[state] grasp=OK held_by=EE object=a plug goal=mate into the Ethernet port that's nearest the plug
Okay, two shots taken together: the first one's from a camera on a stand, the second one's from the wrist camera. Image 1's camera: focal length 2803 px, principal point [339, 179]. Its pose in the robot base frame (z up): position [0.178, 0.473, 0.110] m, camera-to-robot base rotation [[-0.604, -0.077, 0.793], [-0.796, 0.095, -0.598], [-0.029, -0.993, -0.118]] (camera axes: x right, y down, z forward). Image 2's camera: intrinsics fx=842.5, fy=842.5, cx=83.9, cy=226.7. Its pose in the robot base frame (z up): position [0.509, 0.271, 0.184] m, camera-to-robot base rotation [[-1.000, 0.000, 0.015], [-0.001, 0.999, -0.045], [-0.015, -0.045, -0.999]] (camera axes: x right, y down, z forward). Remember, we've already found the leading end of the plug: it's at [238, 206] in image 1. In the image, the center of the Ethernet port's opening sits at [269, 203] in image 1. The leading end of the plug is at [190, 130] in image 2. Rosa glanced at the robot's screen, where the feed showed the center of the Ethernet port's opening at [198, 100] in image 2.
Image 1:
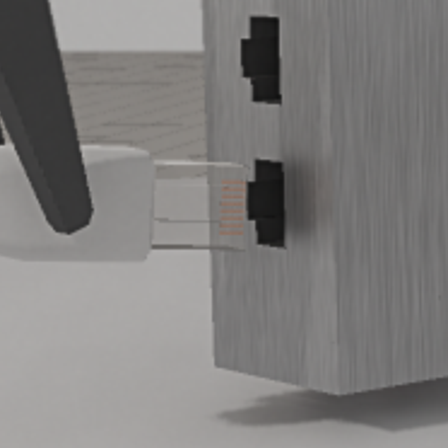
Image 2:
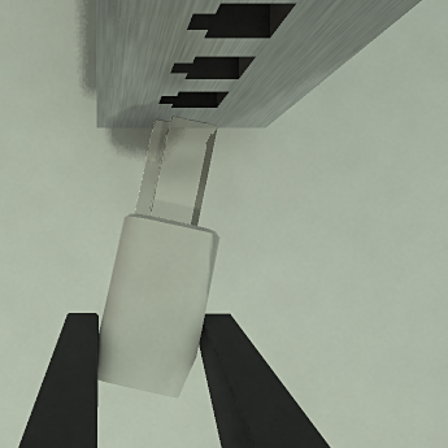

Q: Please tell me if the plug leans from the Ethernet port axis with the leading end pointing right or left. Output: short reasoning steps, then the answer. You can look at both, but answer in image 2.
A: Leading end at [190, 130]
30 mm back along its center line: [148, 330]
If it were straight, that would be at [191, 334]
The difference has a component of 41.9 px left
At about 6.96 px/mm, that's 41.9 / 6.96 = 6.0 mm
Its tail end leans asin(6.0 / 30) = 12° that way, so its leading end points right
Final answer: right
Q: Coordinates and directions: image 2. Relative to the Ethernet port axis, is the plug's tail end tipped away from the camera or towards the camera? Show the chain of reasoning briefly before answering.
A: If it were straight, the plug would be seen about 81° from end-on
It's seen about 74° from end-on
Its tail end leans 81 - 74 = 7° towards the camera, so its leading end points away from the camera
Final answer: towards
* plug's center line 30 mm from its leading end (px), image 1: [32, 202]
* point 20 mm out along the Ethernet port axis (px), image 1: [149, 218]
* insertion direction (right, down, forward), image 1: [0.80, -0.09, 0.60]
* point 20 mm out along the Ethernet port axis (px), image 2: [199, 235]
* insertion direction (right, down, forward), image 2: [0.00, -1.00, 0.05]
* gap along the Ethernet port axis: 4.5 mm
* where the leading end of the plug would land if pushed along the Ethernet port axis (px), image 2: [190, 100]
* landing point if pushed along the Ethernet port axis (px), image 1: [264, 202]
